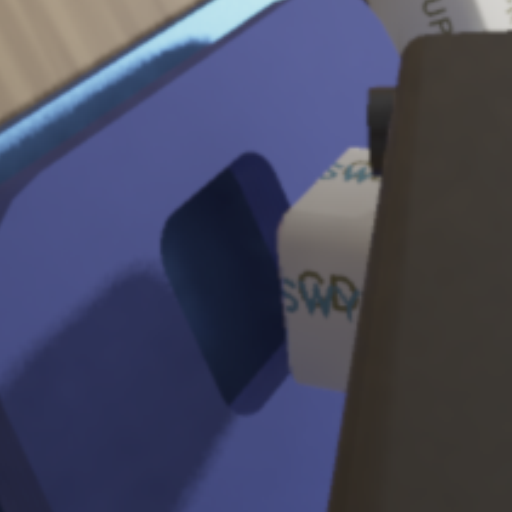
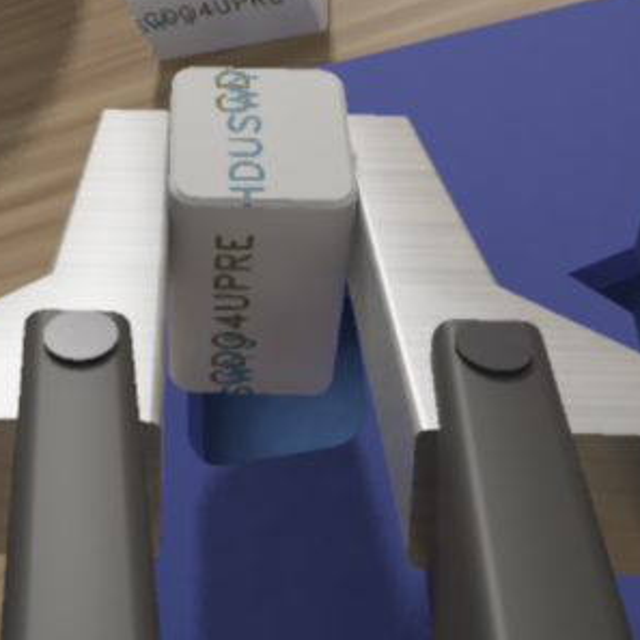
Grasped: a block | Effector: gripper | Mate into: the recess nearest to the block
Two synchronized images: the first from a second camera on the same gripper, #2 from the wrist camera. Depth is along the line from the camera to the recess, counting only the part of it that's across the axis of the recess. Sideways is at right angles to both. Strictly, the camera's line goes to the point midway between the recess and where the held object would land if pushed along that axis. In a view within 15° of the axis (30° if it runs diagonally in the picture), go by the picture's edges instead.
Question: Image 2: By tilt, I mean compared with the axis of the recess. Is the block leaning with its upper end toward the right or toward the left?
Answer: Its upper end is leaning toward the right.
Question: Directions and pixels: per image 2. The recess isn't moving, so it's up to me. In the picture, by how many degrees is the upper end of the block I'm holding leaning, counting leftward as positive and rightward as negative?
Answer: -19.7°
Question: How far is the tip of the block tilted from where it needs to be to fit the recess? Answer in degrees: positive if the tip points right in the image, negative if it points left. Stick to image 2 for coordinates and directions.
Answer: -19.7°
